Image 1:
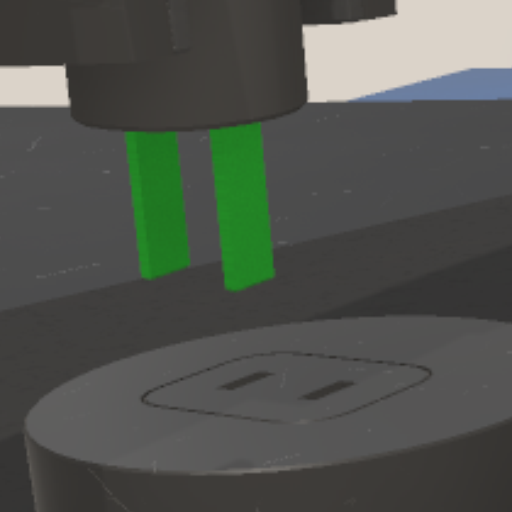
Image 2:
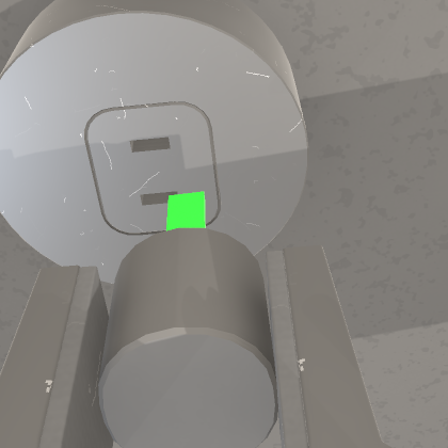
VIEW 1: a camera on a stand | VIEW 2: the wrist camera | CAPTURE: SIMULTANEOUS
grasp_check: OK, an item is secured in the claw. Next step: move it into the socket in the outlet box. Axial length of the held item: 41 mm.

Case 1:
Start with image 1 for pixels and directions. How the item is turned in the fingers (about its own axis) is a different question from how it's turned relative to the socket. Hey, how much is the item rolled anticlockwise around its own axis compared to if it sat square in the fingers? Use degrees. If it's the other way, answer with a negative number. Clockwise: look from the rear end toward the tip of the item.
2
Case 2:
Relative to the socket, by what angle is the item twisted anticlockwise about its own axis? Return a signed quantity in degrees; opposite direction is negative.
1
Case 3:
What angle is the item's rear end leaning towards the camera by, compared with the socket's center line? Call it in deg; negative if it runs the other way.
3
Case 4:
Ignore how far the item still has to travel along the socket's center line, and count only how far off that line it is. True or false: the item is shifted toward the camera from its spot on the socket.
True
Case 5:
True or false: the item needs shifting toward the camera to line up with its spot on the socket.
False
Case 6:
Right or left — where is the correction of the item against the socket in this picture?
Right
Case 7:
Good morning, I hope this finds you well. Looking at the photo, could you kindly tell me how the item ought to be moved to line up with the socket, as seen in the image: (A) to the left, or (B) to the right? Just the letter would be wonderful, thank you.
B
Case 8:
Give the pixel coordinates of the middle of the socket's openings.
[286, 385]
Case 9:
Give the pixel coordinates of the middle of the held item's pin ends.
[207, 279]
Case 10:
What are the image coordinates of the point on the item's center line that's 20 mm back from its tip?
[189, 100]
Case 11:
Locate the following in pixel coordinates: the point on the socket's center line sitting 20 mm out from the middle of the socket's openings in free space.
[265, 213]
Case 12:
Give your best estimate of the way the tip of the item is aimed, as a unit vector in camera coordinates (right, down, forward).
[0.06, 0.95, 0.30]
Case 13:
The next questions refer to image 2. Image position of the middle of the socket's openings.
[154, 172]
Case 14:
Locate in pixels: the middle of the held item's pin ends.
[191, 225]
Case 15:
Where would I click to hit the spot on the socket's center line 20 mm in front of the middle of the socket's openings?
[147, 236]
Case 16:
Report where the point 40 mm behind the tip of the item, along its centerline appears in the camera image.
[190, 399]
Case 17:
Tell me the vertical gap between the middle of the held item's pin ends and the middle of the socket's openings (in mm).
13.9 mm
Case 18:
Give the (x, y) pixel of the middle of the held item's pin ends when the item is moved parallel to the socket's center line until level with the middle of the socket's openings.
[192, 181]
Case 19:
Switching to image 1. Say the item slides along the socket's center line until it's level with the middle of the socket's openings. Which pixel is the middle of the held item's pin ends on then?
[223, 399]
